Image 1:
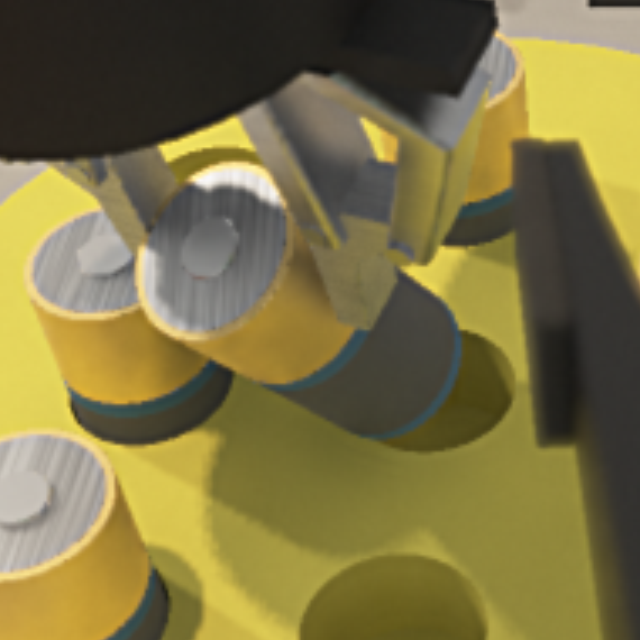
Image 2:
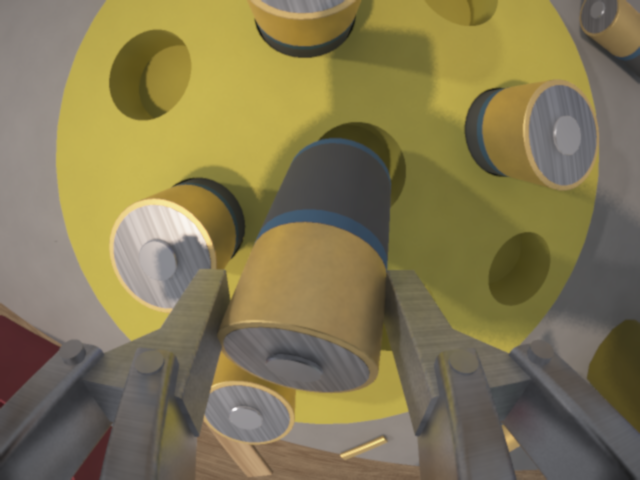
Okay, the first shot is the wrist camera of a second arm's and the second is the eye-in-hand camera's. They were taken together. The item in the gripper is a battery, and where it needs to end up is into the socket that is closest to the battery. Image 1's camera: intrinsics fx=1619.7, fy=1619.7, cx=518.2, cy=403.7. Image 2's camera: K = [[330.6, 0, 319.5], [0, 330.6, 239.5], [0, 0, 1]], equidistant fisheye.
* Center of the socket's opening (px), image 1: [431, 387]
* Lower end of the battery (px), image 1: [390, 361]
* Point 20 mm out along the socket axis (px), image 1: [421, 319]
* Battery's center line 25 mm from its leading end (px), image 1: [324, 320]
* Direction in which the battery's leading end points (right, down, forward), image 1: [0.43, 0.29, 0.86]
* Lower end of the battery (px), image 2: [339, 183]
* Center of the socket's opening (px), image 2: [357, 172]
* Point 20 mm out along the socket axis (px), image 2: [367, 179]
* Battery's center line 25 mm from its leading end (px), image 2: [325, 238]
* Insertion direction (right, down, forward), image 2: [-0.03, -0.30, 0.95]
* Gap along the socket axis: 8.3 mm
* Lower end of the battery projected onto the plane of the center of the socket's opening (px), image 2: [336, 180]
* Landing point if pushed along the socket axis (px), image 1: [395, 389]
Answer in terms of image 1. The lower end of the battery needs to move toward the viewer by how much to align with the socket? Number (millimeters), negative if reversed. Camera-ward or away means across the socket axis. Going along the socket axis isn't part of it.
1.4
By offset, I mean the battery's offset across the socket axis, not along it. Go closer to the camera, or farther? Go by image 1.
Closer.
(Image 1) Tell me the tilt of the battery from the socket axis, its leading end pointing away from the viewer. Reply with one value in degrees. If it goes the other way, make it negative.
18
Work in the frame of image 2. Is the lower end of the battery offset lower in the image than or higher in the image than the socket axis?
Lower
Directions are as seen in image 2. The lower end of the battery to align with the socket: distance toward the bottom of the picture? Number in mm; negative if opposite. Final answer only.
-2.8
